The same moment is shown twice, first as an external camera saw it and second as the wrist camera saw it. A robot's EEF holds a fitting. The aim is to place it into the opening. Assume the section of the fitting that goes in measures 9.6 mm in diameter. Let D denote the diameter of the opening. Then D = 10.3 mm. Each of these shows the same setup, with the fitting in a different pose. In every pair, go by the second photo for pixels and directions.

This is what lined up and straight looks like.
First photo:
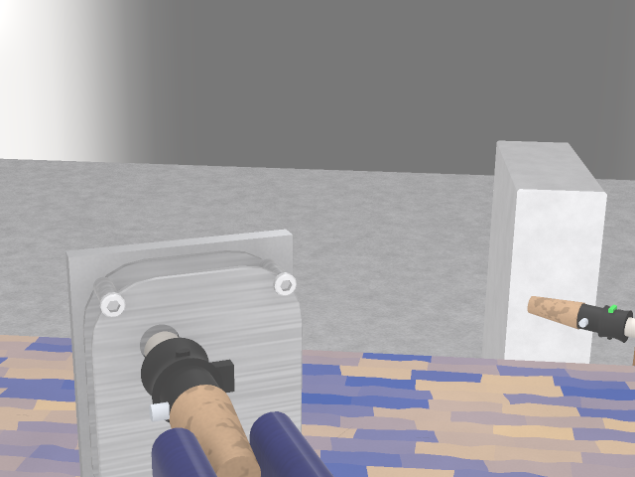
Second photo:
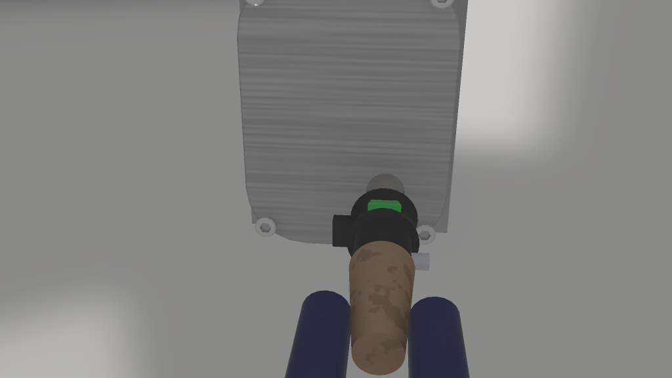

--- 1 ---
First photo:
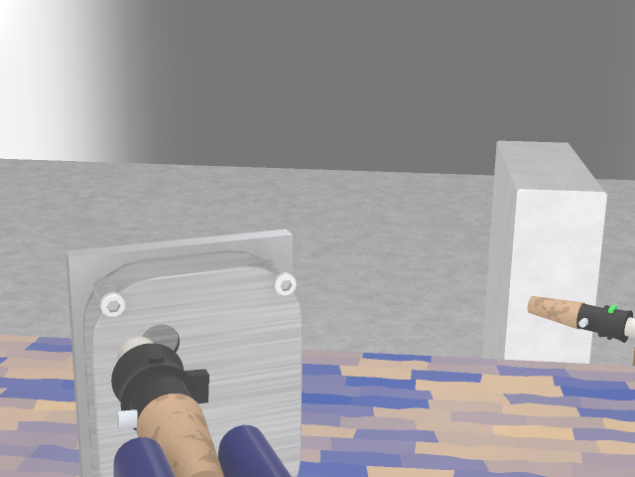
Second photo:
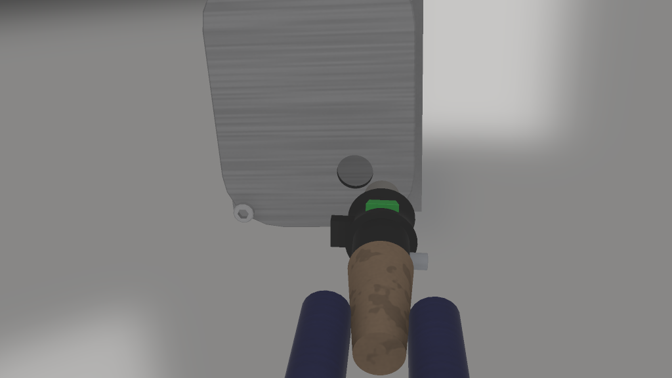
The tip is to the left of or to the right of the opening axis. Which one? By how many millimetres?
8.1 mm right

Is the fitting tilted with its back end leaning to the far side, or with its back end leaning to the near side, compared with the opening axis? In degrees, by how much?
0.1° to the near side

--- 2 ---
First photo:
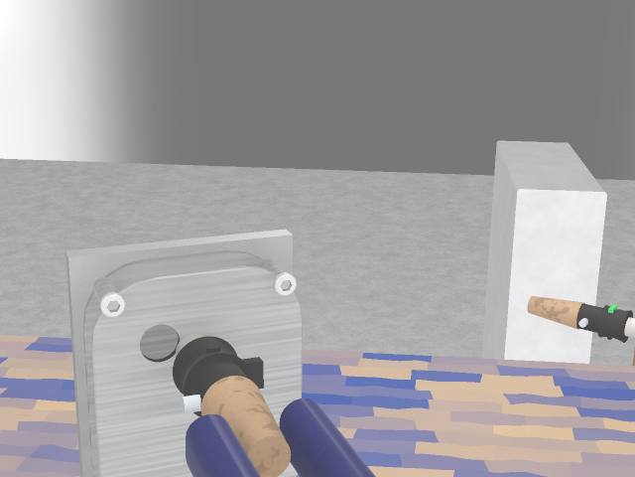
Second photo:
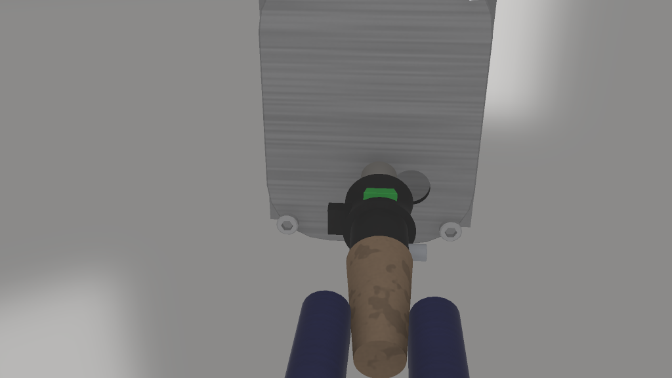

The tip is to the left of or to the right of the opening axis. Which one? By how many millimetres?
8.4 mm left

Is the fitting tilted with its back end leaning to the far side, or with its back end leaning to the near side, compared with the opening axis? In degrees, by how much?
3.9° to the far side

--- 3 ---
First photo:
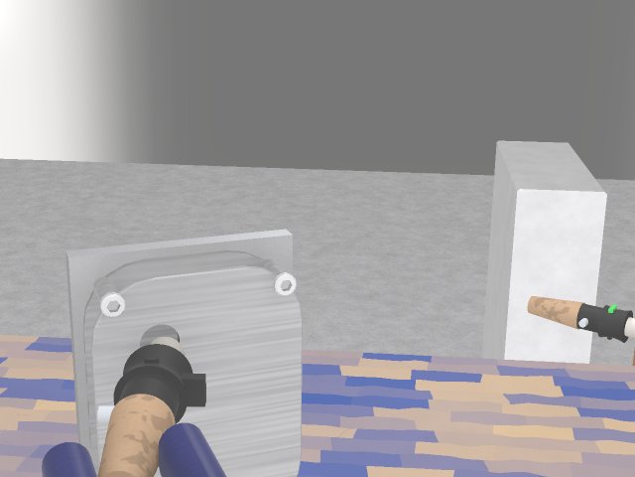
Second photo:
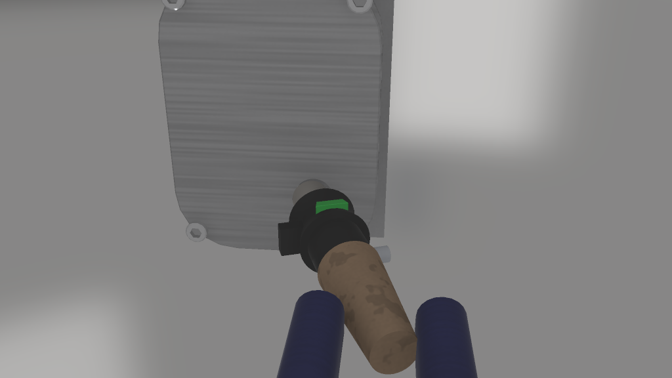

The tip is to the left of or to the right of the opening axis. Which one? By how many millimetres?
1.1 mm left
